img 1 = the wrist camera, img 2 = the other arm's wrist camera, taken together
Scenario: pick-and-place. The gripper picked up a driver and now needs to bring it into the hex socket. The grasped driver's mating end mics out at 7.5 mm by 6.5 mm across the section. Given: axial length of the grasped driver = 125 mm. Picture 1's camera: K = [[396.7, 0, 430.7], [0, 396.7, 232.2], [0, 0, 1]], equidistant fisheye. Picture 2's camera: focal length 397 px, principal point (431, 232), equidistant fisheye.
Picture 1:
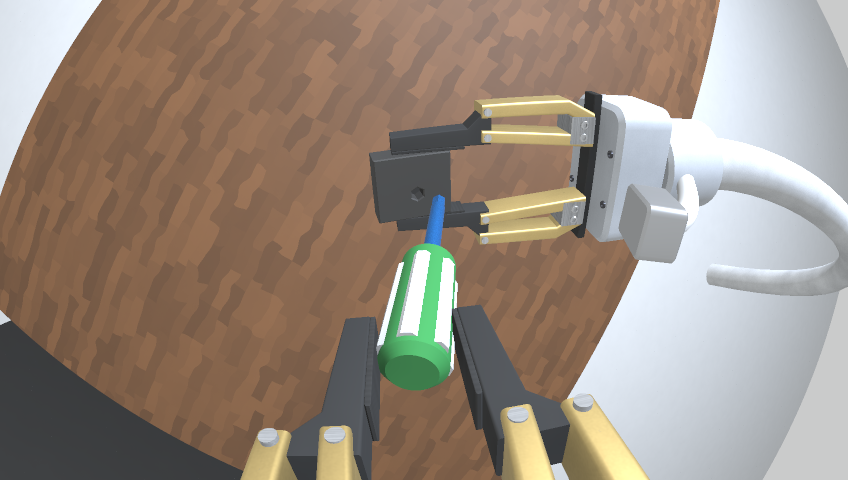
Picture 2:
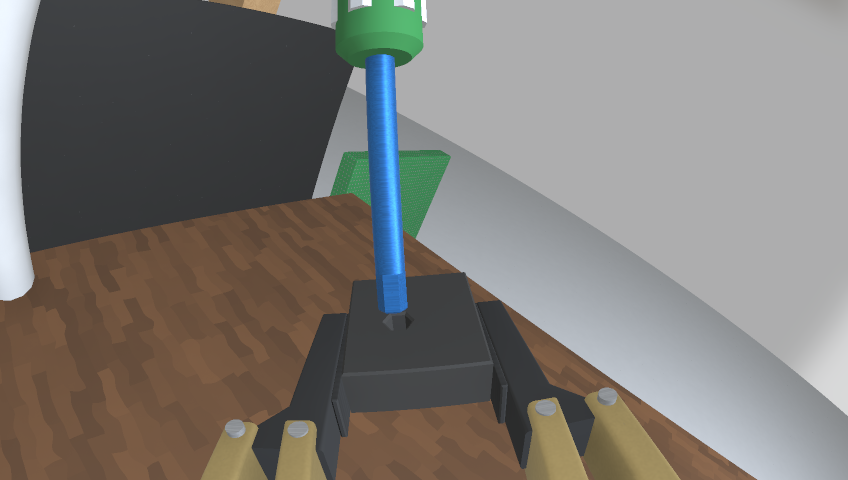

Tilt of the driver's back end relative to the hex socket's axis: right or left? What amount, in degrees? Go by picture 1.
Left, 21.0°

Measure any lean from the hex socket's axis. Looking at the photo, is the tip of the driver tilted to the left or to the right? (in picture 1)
To the right.

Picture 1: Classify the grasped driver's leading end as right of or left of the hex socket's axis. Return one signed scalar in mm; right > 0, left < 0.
9.4

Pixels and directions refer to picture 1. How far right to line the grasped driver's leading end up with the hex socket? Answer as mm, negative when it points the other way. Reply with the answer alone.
-9.4
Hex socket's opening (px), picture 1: (417, 194)
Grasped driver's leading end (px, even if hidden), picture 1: (439, 200)
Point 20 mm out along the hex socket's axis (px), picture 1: (427, 208)
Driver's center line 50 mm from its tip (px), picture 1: (432, 245)
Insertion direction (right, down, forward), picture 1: [-0.28, -0.47, 0.84]
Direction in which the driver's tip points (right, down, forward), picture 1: [0.08, -0.48, 0.87]
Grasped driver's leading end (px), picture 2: (393, 310)
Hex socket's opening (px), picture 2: (398, 320)
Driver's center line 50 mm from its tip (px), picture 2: (381, 112)
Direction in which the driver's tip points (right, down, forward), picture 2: [0.05, 0.99, 0.10]
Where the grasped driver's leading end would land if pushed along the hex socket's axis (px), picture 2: (397, 342)
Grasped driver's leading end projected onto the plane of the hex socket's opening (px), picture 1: (433, 192)
